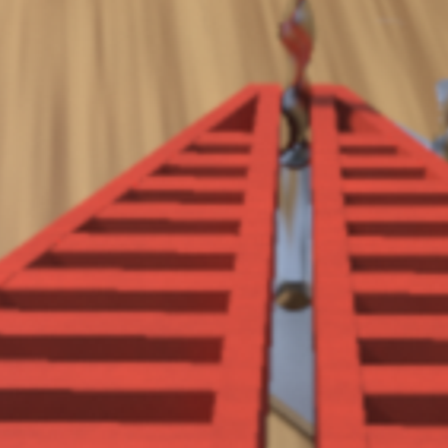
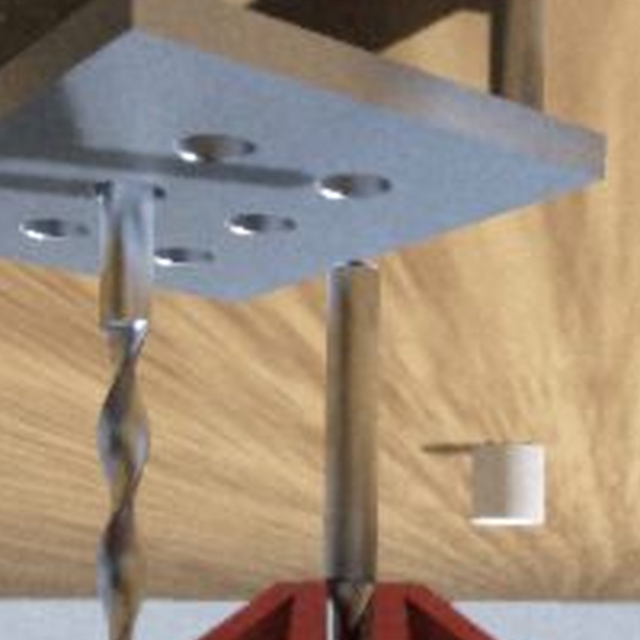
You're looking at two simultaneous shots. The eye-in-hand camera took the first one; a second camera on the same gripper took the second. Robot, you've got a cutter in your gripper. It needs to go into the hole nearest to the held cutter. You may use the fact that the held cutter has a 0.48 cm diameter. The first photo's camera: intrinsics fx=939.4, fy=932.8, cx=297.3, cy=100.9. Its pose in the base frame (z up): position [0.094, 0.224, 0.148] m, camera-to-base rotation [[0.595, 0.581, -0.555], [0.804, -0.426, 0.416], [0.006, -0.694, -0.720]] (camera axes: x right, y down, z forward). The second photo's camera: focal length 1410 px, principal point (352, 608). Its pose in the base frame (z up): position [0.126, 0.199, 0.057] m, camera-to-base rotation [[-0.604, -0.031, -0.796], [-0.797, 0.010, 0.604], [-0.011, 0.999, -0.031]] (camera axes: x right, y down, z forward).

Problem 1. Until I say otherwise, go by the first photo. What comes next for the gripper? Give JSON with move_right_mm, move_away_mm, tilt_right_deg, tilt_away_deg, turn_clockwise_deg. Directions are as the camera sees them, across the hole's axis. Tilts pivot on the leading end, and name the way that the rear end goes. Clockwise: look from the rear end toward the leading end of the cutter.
{"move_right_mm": 0.0, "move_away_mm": 0.1, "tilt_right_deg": 0, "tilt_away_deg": 0, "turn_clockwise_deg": 0}

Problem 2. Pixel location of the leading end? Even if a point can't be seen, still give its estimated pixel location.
(294, 270)

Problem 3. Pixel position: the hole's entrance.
(294, 294)

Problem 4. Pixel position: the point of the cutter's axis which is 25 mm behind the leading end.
(295, 169)

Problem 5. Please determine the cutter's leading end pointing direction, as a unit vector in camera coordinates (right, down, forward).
[-0.01, 0.69, 0.72]

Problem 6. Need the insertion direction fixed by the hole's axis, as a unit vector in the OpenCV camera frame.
[-0.01, 0.69, 0.72]

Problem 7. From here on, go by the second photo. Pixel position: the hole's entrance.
(354, 186)

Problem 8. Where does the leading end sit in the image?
(353, 266)

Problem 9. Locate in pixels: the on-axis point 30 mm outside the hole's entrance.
(350, 523)

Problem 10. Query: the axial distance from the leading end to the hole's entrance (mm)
7.2

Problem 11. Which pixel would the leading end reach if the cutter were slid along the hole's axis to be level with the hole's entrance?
(354, 186)

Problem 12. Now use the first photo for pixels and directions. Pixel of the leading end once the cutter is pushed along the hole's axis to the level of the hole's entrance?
(294, 294)
